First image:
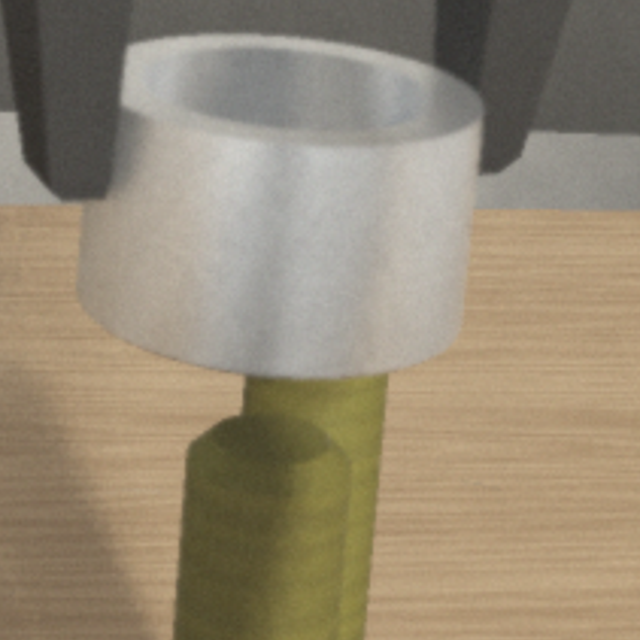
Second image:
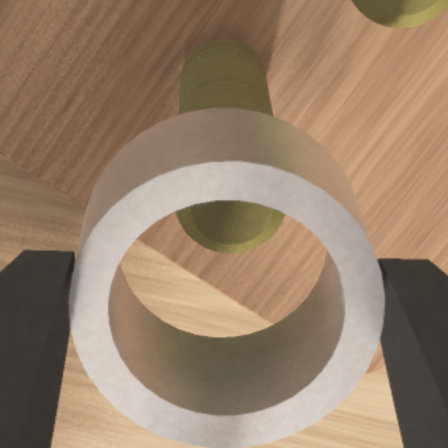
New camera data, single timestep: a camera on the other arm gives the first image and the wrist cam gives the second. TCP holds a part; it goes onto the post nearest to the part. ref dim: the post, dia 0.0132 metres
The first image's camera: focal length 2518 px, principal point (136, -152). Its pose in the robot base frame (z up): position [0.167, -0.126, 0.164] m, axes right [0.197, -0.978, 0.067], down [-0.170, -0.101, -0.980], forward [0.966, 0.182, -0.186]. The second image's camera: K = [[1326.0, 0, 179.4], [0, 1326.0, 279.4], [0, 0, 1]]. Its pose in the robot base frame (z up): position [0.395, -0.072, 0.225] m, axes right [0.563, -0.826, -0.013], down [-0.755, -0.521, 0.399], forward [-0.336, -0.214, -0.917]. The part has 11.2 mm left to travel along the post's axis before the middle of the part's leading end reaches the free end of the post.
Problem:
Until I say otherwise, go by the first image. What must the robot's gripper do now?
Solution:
It's lined up and straight, so push it straight on.
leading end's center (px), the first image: (268, 304)
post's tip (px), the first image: (271, 437)
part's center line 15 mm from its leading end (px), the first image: (283, 120)
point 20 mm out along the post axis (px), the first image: (290, 196)
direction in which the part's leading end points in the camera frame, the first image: [-0.07, 0.98, 0.18]
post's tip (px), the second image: (231, 206)
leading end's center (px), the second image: (222, 242)
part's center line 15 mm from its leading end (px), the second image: (225, 299)
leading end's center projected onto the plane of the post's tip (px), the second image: (220, 206)
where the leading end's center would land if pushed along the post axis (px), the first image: (257, 439)
